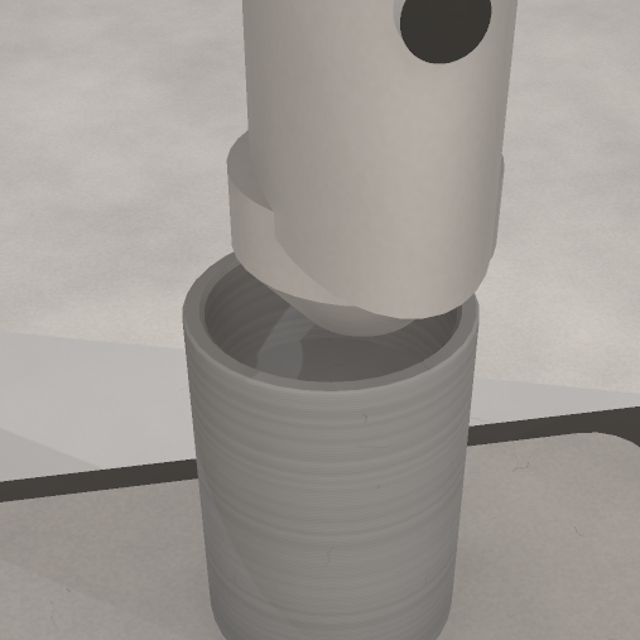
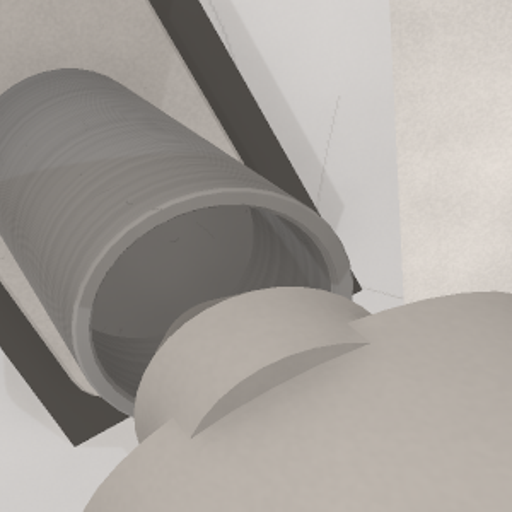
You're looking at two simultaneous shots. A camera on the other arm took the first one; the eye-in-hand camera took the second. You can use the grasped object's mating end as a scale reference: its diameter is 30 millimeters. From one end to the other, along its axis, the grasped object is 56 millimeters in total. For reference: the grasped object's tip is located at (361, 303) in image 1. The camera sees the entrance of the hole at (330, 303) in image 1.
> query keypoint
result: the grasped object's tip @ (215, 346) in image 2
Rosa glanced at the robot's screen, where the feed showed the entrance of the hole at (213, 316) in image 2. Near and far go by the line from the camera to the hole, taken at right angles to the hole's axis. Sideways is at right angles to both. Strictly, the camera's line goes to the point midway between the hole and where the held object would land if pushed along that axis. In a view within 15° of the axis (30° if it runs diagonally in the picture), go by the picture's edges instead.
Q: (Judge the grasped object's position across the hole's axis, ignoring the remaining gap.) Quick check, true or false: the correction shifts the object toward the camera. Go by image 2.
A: True
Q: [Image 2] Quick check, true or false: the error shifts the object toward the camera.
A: False
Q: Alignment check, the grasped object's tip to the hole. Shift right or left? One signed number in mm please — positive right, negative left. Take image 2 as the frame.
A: 2.3
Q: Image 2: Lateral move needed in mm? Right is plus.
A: 2.3 mm
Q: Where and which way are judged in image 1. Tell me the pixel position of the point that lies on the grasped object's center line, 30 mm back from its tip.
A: (367, 54)
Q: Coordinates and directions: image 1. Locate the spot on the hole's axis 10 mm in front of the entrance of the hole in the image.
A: (330, 229)
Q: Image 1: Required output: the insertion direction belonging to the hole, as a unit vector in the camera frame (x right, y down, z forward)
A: [0.02, 0.76, 0.65]
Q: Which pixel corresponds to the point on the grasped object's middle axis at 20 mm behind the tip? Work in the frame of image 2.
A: (336, 479)
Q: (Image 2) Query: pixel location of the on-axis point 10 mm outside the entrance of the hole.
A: (266, 371)
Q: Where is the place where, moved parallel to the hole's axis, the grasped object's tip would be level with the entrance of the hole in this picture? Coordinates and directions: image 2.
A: (212, 342)
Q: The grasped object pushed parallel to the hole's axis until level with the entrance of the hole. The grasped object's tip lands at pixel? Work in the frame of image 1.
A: (361, 308)
